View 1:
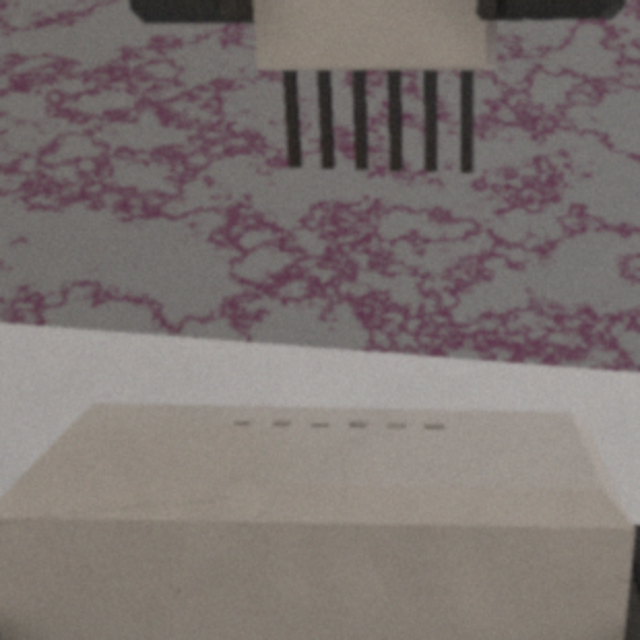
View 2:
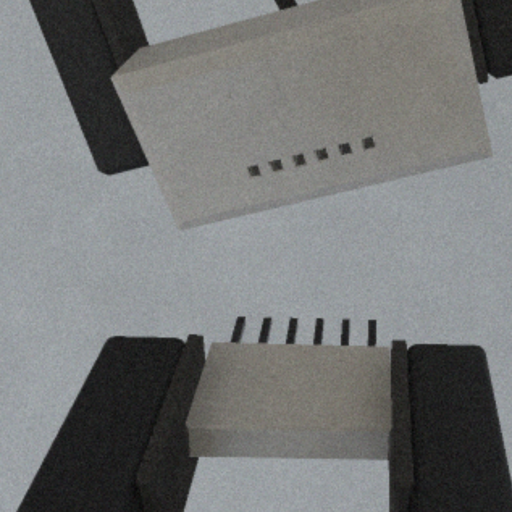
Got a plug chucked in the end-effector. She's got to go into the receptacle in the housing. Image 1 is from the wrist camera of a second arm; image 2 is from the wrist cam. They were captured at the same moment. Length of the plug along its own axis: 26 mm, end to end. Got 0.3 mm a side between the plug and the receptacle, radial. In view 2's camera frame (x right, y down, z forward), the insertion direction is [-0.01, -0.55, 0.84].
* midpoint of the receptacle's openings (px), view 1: [338, 423]
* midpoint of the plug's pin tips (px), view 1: [379, 169]
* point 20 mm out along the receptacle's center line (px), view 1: [335, 197]
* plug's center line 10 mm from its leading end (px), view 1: [376, 57]
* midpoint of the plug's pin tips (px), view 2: [307, 321]
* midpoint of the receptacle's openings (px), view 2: [310, 157]
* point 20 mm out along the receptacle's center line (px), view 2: [296, 217]
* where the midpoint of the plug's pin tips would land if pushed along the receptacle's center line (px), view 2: [320, 248]
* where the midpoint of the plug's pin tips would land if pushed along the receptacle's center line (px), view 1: [378, 380]
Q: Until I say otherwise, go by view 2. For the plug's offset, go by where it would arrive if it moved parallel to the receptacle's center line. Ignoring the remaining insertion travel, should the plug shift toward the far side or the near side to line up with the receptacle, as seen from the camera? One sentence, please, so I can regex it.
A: It should shift toward the near side.
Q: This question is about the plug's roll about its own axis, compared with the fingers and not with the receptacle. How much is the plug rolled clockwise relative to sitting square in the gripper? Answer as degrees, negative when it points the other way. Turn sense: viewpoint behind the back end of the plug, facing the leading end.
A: 0
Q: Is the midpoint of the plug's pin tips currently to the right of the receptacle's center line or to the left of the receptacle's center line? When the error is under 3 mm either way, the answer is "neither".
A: right
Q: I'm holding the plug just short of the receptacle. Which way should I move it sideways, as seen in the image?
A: Left.
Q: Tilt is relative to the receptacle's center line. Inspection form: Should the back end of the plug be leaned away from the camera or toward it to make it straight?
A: The back end should be leaned 2° away from the camera.
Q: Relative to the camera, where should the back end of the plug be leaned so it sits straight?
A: Away from the camera
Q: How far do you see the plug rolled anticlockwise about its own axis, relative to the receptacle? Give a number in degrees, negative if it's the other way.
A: -17
